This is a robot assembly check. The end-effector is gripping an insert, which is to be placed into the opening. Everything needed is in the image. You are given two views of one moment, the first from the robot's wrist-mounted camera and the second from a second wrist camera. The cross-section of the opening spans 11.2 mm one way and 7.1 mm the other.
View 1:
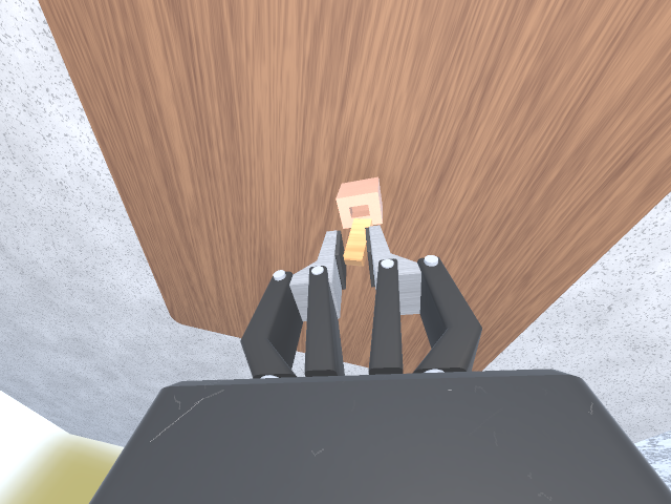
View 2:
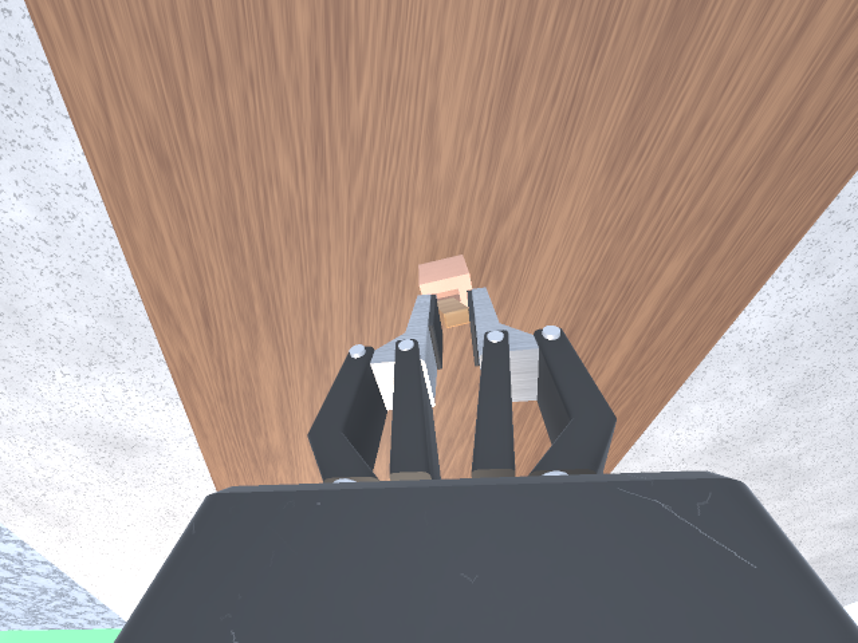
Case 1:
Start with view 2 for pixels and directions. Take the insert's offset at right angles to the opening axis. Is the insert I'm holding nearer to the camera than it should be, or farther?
It's nearer than it should be.
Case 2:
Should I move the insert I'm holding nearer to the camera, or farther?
I should move it farther.
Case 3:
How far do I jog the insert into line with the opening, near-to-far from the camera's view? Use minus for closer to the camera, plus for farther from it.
+1.7 mm
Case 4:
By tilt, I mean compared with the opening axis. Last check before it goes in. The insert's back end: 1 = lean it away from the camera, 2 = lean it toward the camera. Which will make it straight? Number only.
1
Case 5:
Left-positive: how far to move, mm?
-2.8 mm
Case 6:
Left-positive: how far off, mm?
2.8 mm
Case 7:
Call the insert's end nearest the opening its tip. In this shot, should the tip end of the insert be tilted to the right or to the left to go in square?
It should be tilted to the right.
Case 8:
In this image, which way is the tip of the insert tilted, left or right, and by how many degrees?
Left, 10 degrees
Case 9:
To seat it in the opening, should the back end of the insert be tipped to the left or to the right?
left
